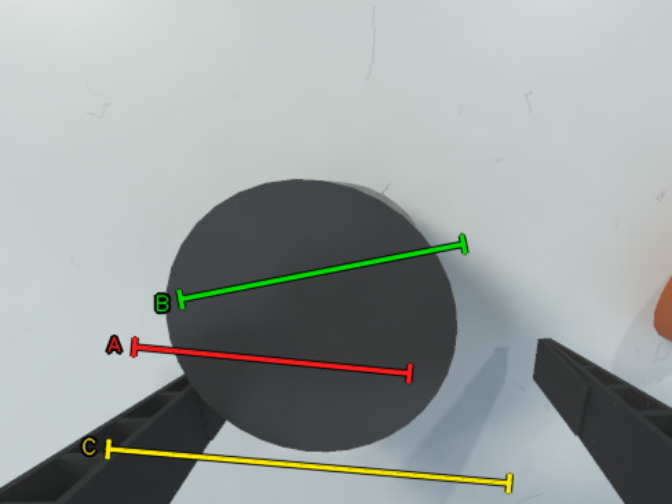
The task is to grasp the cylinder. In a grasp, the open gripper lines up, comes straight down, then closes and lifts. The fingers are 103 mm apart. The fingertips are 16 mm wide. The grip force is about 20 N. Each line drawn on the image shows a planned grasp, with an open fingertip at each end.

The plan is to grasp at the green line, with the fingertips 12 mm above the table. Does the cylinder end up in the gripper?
Yes
